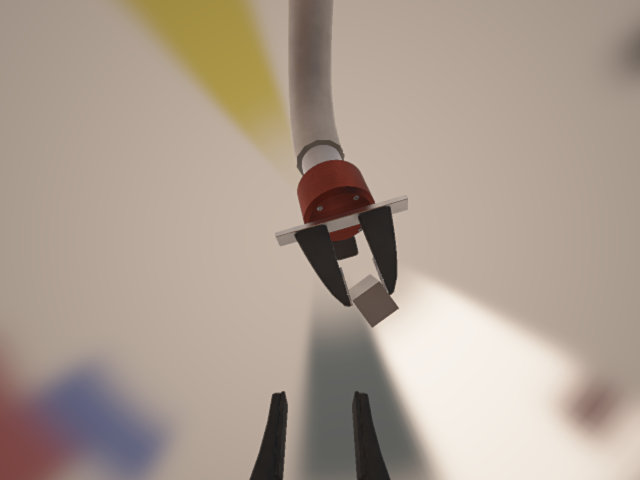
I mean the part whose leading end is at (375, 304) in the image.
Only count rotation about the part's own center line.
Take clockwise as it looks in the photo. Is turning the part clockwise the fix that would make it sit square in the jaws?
yes
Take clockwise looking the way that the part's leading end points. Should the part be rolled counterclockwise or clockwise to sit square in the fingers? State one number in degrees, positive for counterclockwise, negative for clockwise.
20
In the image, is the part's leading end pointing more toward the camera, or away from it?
toward
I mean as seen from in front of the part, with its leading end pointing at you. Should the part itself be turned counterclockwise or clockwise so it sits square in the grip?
clockwise
